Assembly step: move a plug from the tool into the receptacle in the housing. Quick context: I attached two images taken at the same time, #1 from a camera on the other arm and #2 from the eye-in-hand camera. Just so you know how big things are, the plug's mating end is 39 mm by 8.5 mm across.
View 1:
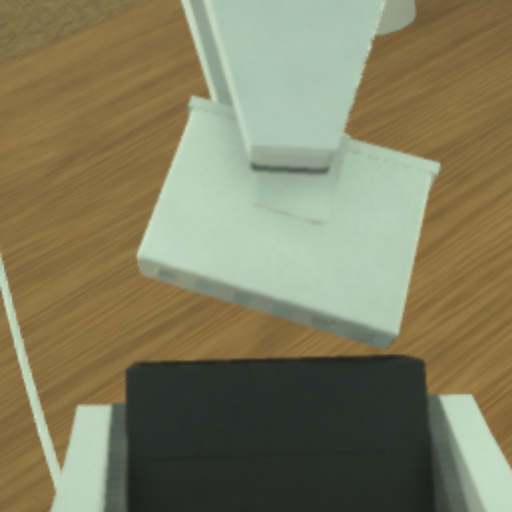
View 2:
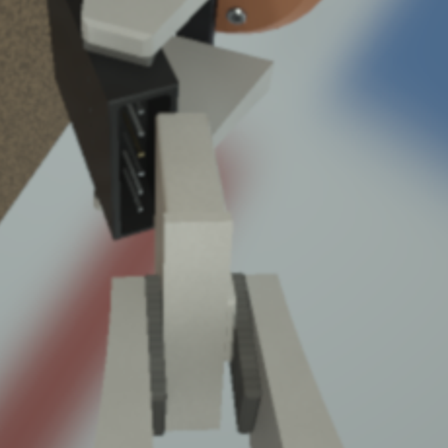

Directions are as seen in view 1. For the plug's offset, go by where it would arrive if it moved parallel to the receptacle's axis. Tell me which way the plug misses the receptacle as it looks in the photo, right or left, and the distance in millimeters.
Left, 1.1 millimeters

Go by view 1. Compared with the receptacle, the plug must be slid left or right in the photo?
Right

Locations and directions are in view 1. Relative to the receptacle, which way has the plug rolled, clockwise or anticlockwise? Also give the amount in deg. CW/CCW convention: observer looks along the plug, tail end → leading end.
Clockwise, 3°

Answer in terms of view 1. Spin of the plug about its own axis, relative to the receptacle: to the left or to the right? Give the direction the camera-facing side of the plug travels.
Left

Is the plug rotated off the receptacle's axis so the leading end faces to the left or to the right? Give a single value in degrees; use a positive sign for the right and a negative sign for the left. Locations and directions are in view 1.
-18

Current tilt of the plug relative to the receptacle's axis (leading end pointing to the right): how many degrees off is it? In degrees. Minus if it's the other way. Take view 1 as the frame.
-18

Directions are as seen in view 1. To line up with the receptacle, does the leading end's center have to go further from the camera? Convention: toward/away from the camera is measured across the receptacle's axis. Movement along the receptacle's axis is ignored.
Yes

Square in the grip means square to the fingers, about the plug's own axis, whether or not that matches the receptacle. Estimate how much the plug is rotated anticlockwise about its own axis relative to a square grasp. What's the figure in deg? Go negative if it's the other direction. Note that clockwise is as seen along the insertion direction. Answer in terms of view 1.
0

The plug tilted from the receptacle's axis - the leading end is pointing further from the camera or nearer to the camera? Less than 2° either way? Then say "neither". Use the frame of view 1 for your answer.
Nearer

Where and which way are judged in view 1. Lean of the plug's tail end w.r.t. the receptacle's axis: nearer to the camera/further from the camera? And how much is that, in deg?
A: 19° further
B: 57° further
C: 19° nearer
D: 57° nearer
A

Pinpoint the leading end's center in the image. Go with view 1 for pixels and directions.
(262, 303)

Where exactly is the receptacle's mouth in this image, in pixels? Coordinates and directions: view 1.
(272, 360)

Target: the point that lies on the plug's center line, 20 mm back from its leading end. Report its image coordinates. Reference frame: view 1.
(297, 187)

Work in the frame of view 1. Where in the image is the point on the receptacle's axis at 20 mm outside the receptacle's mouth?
(267, 226)

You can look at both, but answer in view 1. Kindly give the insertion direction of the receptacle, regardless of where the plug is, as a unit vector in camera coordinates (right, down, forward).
[0.03, 0.98, -0.19]

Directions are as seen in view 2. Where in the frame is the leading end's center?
(179, 207)

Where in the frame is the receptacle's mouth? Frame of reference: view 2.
(143, 171)

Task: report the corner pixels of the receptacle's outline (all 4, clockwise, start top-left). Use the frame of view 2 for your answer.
(117, 107), (171, 92), (164, 222), (120, 236)

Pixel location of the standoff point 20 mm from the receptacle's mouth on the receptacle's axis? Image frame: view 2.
(184, 268)

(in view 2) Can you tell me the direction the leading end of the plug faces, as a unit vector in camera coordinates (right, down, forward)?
[-0.03, -0.45, 0.89]

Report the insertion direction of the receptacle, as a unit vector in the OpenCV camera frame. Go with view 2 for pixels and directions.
[-0.32, -0.68, 0.66]

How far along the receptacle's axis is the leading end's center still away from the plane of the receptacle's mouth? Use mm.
8.3 mm

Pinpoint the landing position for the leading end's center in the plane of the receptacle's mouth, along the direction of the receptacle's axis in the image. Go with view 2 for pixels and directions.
(163, 170)

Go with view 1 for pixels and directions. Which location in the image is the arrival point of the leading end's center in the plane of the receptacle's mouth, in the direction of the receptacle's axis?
(264, 362)

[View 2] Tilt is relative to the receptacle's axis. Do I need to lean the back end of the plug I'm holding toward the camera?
No.

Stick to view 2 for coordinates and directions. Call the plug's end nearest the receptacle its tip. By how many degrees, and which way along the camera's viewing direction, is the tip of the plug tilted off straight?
23° away from the camera
